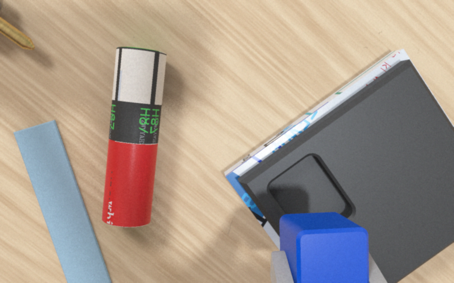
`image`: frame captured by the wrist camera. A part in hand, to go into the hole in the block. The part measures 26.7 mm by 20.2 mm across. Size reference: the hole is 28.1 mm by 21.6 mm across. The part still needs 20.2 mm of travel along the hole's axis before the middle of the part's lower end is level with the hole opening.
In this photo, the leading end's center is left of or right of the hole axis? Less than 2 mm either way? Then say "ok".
Left

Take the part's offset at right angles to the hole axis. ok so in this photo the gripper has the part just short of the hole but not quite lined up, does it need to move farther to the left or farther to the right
farther to the right
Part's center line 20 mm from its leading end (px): [331, 274]
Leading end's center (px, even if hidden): [310, 253]

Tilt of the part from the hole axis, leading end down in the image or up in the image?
Down

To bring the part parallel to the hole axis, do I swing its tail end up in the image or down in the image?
Down
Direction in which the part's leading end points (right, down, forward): [-0.09, -0.04, 0.99]
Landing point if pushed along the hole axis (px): [296, 233]

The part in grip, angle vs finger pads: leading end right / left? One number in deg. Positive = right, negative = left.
-2
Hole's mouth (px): [311, 200]
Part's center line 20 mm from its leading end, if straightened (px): [328, 279]

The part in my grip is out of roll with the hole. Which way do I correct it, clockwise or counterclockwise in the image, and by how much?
Counterclockwise, by 34°.

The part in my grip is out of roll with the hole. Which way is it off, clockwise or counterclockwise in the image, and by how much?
Clockwise, by 34°.
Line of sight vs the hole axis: 20 deg

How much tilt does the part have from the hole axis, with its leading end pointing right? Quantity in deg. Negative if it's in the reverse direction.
-2

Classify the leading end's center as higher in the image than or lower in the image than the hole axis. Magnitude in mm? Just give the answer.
Lower, 13 mm
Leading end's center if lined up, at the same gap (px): [327, 214]
